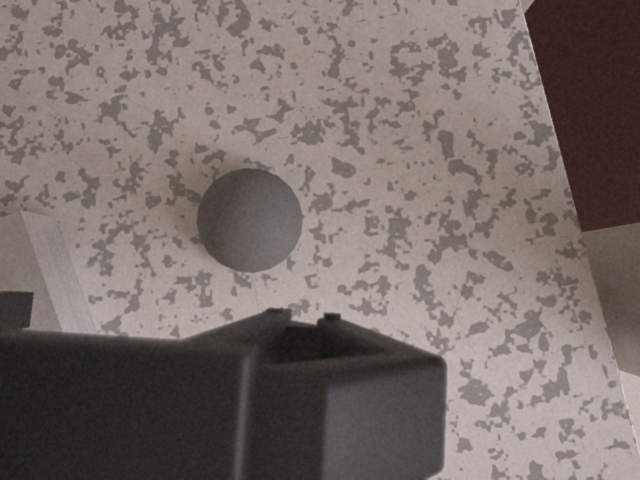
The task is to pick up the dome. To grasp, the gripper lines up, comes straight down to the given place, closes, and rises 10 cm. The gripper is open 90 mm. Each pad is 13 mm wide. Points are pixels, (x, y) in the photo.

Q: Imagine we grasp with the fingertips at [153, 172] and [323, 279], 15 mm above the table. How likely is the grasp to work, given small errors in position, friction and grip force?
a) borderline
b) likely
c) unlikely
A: a
